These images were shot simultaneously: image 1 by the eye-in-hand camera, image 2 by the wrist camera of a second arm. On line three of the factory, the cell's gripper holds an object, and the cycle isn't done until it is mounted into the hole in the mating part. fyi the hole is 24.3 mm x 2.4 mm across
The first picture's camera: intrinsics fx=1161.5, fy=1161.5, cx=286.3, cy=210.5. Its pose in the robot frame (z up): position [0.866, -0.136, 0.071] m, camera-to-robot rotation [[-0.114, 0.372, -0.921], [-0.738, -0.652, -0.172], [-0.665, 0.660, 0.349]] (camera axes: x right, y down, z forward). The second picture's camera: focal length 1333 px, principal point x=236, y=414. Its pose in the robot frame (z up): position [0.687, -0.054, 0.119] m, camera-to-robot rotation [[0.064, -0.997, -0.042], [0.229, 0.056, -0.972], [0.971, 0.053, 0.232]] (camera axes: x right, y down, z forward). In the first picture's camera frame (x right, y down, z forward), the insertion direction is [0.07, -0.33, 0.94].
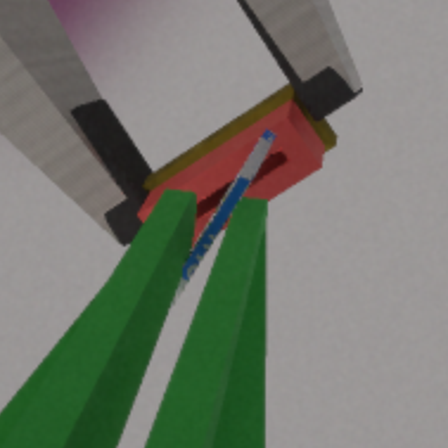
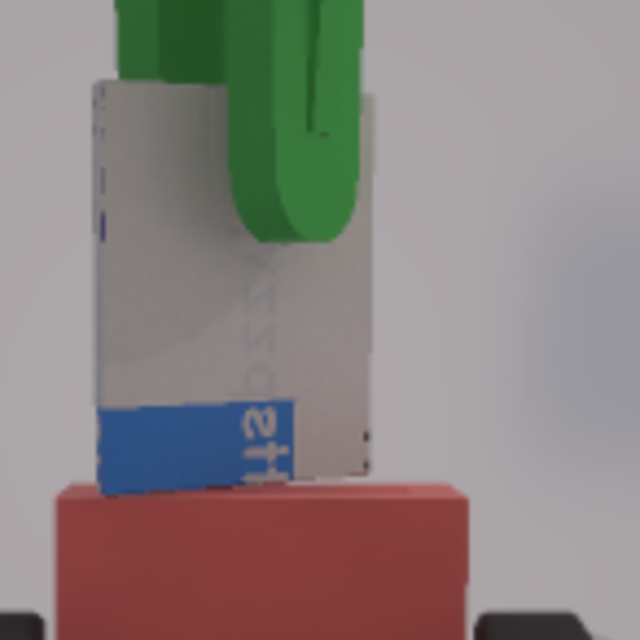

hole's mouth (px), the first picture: x=228, y=191
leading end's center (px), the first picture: x=236, y=187
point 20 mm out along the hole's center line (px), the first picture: x=213, y=230
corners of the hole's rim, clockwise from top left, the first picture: x=169, y=221, x=280, y=150, x=288, y=161, x=177, y=231
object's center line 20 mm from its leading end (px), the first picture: x=218, y=219
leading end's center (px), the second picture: x=238, y=484
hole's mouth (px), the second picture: x=260, y=490
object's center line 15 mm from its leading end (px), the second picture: x=238, y=302
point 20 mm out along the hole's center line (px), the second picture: x=260, y=246
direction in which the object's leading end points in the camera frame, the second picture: [0.00, 0.99, 0.12]
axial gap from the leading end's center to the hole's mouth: 0.5 mm
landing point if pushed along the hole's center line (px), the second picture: x=238, y=490
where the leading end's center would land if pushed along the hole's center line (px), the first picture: x=237, y=186

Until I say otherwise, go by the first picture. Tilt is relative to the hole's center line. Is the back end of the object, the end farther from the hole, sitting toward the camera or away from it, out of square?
Toward the camera

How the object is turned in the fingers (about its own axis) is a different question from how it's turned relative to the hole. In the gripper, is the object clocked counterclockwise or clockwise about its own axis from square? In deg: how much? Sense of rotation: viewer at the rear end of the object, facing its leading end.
26° clockwise

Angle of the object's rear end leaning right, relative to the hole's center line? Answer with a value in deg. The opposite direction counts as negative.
-3

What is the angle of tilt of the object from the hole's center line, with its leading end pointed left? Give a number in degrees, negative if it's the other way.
-3

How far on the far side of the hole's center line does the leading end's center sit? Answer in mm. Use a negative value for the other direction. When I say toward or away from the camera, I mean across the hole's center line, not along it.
-1.5

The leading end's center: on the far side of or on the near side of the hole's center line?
near side

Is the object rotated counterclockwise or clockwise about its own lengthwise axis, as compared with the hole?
counterclockwise

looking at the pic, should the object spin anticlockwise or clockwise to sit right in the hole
clockwise
